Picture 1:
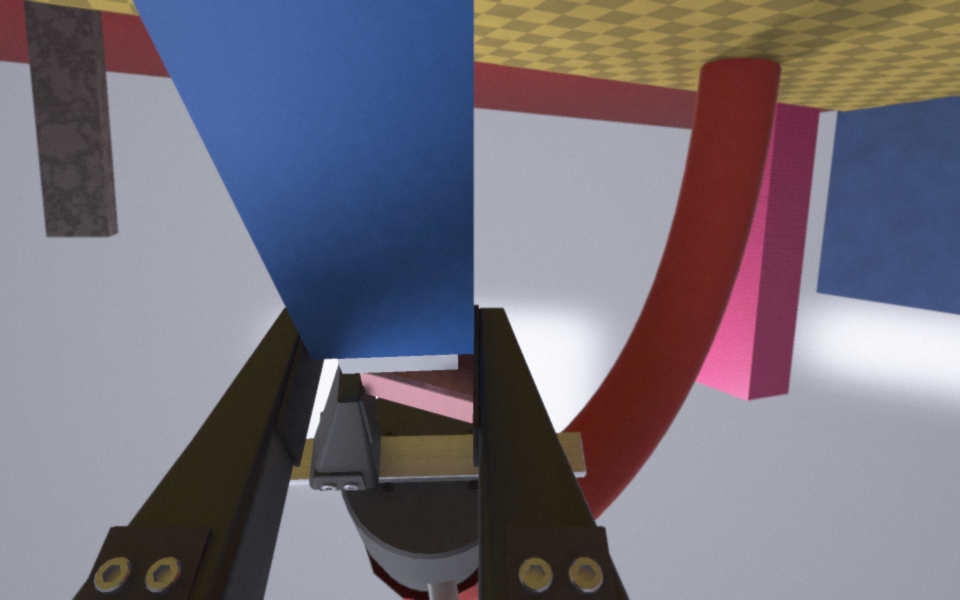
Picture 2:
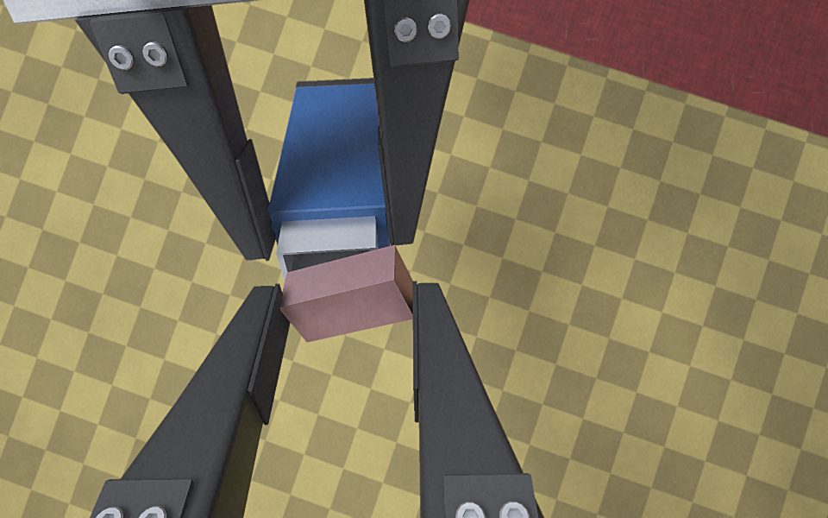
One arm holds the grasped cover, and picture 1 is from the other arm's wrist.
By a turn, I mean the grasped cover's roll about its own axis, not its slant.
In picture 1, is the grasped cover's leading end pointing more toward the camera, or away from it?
toward
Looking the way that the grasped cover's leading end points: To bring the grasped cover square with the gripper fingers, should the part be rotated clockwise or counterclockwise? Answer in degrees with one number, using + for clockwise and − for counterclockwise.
17.6
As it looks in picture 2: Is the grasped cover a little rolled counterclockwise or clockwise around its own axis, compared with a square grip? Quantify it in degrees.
17.6° counterclockwise
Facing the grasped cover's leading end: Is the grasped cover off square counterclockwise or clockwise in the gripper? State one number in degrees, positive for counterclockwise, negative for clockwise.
-17.6
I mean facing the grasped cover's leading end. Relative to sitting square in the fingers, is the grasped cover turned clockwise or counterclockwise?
clockwise
